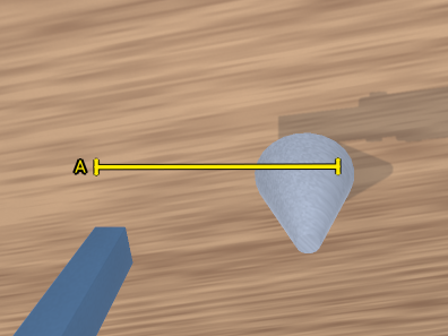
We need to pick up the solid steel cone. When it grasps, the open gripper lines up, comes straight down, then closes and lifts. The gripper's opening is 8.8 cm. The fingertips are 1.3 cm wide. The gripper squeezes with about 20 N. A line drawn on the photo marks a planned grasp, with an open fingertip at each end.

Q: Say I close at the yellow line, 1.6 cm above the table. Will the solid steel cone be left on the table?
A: Yes
